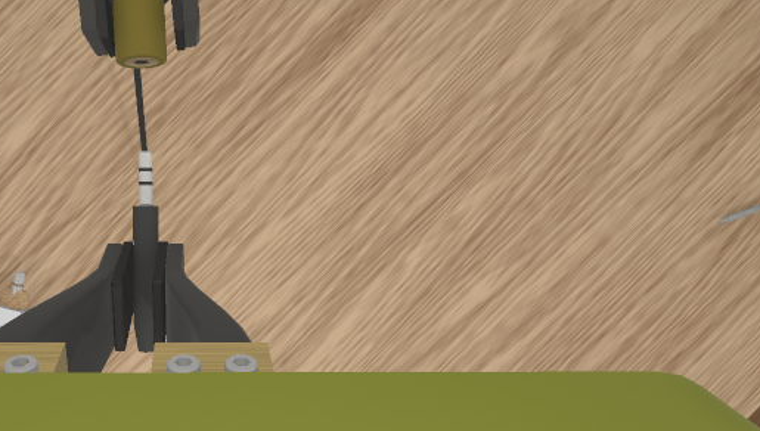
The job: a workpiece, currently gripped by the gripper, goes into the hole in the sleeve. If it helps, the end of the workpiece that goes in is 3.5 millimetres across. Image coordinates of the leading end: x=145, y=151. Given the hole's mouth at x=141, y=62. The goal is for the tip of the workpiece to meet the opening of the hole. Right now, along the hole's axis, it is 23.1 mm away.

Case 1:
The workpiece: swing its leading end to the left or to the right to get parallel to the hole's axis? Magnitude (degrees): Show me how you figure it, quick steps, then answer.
Leading end at x=145, y=151
50 mm back along its center line: x=146, y=344
If it were straight, that would be at x=155, y=343
The difference has a component of 9.0 px to the left
At about 3.82 px/mm, that's 9.0 / 3.82 = 2.4 mm
Its rear end leans asin(2.4 / 50) = 3° that way, so its leading end points to the right
Answer: 3 degrees left
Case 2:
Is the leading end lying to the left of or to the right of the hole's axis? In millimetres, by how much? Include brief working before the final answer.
Leading end at x=145, y=151, hole at x=141, y=62
Gap along the axis ≈ 23.1 mm
Pushed straight in, it lands at x=140, y=60
Its miss has a component of 0.9 px to the left
Scale that way ≈ 3.92 px/mm
Offset = 0.9 / 3.92 = 0.2 mm
Answer: 0.2 mm left
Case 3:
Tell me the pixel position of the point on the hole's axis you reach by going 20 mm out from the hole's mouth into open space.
x=145, y=140
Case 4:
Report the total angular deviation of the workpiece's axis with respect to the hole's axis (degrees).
3
